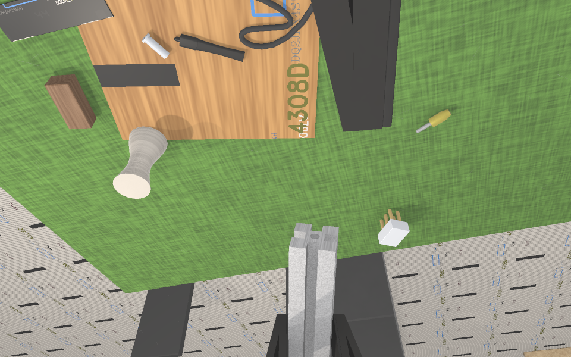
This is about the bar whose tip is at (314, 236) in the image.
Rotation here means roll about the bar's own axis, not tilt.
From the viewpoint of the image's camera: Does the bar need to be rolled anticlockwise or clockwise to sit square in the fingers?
anticlockwise
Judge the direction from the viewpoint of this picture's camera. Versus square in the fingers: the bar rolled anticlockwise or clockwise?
clockwise
